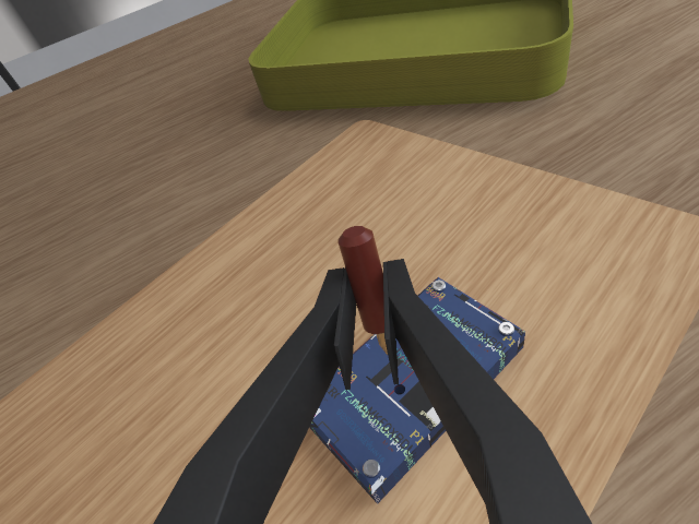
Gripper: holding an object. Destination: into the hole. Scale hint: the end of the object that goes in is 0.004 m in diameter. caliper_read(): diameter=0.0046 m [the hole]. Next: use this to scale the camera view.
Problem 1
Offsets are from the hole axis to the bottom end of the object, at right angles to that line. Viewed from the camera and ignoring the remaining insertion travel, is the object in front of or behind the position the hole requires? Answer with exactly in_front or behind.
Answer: in_front
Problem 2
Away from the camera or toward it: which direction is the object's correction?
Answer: Away from the camera.
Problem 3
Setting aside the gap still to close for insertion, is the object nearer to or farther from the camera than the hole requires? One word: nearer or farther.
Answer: nearer
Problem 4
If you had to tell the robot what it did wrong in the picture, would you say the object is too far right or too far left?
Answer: I'd say it's too far left.
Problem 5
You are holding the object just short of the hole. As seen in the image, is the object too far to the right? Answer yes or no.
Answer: No
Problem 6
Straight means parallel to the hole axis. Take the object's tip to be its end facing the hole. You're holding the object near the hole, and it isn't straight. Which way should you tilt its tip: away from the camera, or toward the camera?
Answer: away
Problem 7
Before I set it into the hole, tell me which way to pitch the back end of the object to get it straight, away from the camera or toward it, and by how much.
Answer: Toward the camera by 15°
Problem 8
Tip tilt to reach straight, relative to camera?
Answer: 15° away from the camera.
